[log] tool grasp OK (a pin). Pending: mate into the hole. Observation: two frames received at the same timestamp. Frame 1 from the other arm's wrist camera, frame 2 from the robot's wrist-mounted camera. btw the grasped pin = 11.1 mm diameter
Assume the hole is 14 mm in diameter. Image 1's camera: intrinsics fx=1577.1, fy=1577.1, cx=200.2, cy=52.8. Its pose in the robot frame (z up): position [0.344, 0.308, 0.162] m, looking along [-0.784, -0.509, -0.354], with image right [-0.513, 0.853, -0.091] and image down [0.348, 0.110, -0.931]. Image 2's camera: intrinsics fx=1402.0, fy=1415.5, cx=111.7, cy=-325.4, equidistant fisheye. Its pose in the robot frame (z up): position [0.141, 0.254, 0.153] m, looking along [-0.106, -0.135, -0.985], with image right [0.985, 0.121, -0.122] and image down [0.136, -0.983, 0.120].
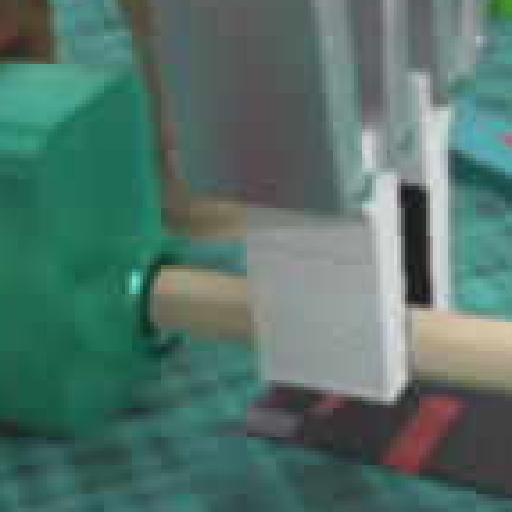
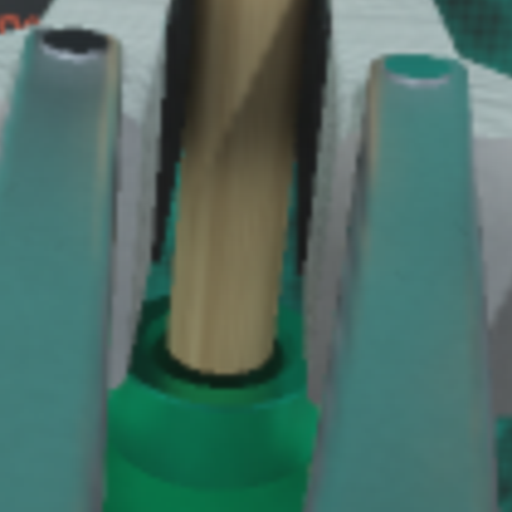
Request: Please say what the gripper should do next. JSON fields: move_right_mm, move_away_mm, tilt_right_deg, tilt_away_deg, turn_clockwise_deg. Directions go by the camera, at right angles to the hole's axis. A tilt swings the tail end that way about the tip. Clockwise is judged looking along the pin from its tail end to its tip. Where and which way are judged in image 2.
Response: {"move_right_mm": 0.0, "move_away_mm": 0.0, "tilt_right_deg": 0, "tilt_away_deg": 0, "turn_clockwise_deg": 0}
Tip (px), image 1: [164, 298]
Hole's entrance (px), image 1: [163, 297]
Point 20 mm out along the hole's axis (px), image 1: [268, 316]
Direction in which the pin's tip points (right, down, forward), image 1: [-0.89, -0.08, 0.45]
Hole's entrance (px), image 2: [220, 344]
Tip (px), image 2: [220, 343]
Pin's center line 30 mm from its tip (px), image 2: [243, 88]
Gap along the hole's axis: 0 mm
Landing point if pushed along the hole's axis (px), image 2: [220, 344]
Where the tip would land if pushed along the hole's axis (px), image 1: [163, 297]
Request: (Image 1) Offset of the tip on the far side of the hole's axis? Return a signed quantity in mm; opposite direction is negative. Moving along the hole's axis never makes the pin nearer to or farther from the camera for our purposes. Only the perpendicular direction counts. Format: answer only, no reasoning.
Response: 0
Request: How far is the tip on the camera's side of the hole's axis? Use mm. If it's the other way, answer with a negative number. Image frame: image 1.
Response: 0
